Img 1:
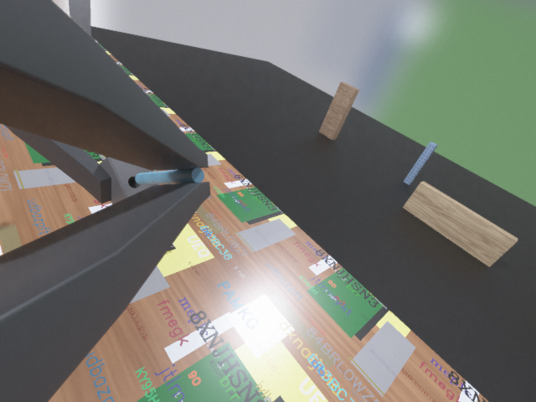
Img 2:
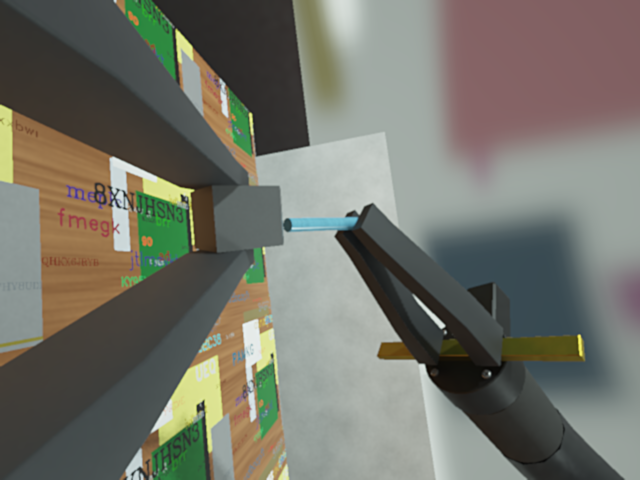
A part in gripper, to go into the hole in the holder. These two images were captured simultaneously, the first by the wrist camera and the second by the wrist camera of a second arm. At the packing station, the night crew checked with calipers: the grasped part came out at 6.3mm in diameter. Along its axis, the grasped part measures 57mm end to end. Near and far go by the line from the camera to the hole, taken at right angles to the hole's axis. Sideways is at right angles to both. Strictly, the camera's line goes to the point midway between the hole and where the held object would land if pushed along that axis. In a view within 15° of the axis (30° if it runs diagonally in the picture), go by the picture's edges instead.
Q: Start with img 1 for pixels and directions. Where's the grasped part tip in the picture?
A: (140, 178)

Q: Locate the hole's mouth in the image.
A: (134, 182)

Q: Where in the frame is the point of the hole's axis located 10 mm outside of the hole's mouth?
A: (141, 179)

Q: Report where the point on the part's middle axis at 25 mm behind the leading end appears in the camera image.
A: (161, 177)

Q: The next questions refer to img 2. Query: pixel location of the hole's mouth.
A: (263, 224)

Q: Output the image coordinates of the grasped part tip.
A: (287, 225)

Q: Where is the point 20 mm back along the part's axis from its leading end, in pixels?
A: (320, 224)

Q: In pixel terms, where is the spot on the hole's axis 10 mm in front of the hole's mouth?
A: (284, 223)

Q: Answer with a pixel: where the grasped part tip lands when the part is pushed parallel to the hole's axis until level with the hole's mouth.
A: (263, 226)

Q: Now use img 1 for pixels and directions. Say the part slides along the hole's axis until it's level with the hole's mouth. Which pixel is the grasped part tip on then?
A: (132, 182)

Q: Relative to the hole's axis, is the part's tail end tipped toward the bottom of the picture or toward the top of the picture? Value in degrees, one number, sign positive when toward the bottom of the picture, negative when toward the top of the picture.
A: 9

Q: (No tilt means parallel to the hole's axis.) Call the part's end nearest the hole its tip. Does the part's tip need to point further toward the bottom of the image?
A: Yes

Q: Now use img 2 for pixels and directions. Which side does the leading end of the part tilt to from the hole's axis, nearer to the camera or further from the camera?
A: nearer

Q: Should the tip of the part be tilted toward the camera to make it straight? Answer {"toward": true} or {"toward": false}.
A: {"toward": false}
